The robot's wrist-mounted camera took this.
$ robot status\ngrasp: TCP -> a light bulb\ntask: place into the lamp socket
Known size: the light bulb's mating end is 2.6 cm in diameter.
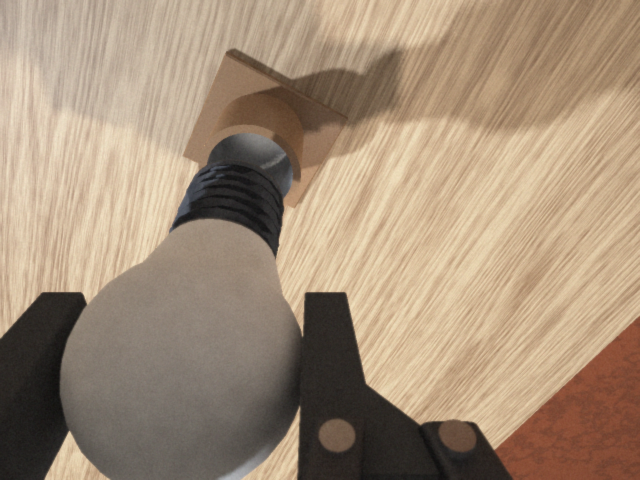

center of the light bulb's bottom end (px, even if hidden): (237, 198)
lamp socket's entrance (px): (249, 173)
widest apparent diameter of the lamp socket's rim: 87 px
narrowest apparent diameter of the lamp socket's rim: 76 px
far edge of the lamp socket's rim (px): (239, 208)
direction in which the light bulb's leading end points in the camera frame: [0.02, -0.64, 0.76]
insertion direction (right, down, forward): [0.00, -0.56, 0.83]
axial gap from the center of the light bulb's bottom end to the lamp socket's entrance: 0.0235 m
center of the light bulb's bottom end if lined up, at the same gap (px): (239, 212)
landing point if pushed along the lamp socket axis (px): (248, 161)
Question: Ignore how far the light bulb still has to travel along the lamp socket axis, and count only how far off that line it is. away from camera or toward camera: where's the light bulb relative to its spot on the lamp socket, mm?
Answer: toward camera, 4.0 mm
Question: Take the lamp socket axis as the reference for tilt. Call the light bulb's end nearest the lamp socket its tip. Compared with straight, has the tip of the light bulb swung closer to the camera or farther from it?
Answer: closer
